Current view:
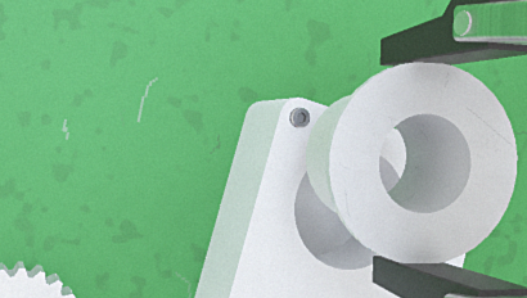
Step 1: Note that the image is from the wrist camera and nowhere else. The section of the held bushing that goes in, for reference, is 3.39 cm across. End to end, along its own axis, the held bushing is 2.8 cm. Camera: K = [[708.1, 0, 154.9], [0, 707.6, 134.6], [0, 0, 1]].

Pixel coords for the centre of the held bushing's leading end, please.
(366, 156)
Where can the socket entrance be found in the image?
(351, 208)
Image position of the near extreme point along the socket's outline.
(295, 200)
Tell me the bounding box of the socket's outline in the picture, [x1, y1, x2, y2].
[294, 146, 406, 269]
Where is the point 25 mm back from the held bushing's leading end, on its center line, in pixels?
(417, 162)
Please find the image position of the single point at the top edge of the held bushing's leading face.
(376, 93)
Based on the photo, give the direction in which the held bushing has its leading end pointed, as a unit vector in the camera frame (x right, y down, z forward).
[-0.17, -0.02, 0.99]
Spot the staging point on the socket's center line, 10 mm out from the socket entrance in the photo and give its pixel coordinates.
(370, 212)
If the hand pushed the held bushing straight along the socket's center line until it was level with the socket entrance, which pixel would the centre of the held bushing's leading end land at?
(344, 155)
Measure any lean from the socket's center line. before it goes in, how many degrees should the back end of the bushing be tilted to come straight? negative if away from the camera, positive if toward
-4°
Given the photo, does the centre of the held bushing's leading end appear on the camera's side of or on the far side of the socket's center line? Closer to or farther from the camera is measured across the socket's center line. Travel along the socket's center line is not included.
camera's side
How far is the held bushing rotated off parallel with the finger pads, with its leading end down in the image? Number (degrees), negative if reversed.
-1
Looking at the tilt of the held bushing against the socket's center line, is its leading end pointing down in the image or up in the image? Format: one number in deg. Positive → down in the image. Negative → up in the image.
-1
